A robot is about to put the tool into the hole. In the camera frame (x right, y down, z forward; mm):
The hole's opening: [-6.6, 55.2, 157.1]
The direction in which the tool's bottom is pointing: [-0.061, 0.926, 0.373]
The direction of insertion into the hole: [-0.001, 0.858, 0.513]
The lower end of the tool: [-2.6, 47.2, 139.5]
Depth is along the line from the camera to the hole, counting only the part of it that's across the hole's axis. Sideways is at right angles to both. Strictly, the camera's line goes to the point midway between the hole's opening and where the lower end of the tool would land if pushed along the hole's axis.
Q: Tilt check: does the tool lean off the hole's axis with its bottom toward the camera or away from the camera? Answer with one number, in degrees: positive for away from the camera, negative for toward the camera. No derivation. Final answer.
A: -8.8
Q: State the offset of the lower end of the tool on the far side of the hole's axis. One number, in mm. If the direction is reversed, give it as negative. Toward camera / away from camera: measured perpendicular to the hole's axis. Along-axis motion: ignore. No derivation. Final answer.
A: -11.2
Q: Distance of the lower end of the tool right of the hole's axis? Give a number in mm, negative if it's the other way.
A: 3.5
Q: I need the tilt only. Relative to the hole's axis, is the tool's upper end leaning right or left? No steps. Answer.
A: right
